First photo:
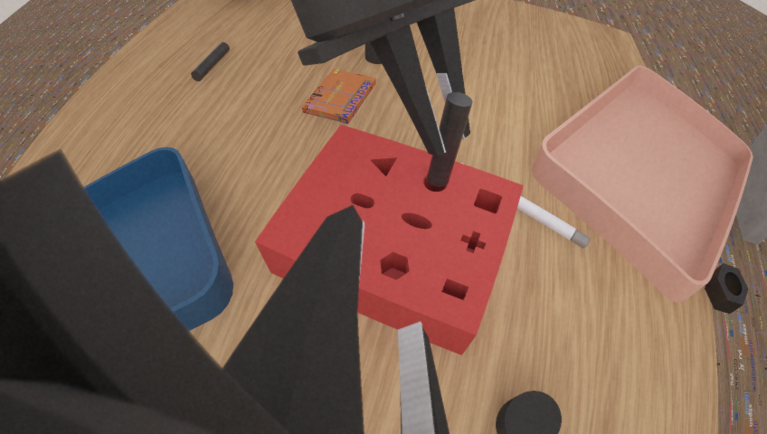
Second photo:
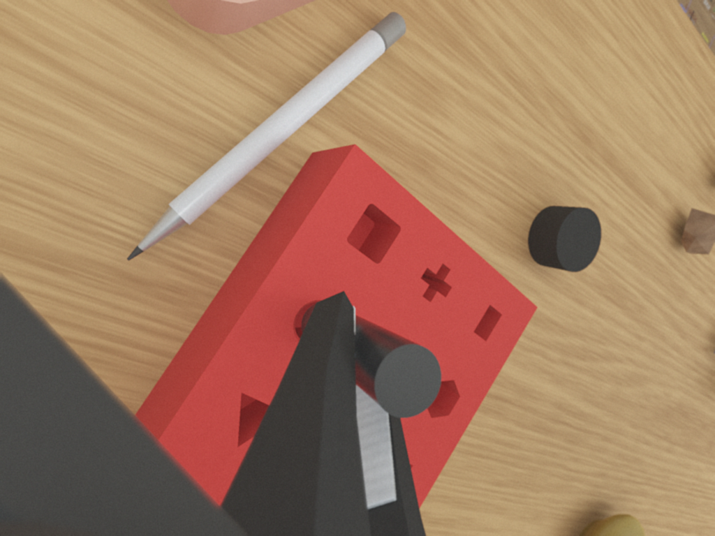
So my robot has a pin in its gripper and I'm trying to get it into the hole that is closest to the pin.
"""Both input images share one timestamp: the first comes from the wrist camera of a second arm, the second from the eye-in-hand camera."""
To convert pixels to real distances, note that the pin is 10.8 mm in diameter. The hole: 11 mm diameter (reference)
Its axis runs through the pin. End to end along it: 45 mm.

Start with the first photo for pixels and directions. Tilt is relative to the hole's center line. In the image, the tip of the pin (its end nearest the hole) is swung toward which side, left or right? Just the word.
left

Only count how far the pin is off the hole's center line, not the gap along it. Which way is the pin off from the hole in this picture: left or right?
right

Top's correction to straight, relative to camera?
7.4° toward the camera.

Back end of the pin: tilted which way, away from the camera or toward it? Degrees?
Away from the camera, 7.4°

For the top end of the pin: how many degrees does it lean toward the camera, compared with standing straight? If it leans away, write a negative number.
-7.4°
